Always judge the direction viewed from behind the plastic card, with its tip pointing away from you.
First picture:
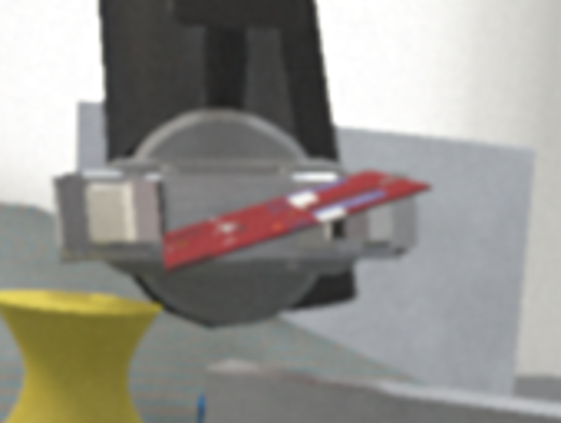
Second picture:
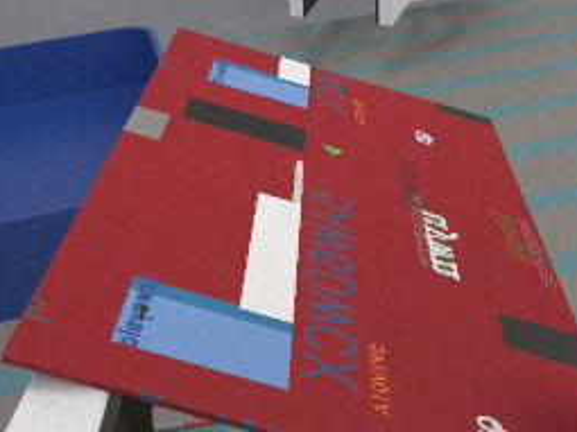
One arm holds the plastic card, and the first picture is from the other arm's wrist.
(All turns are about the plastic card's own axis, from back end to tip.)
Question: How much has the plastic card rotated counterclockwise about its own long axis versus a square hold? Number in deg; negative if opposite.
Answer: -17
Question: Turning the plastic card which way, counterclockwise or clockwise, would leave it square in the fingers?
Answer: Counterclockwise
